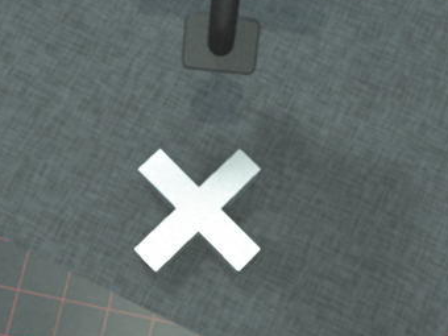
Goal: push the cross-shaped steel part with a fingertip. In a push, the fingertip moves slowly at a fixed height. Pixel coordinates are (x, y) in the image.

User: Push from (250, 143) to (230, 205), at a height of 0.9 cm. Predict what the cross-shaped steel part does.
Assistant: It slides, and turns clockwise by about 20° (seen from above).

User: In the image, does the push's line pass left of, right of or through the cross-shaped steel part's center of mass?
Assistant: Right of it

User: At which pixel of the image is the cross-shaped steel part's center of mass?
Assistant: (198, 212)

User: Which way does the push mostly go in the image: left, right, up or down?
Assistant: down
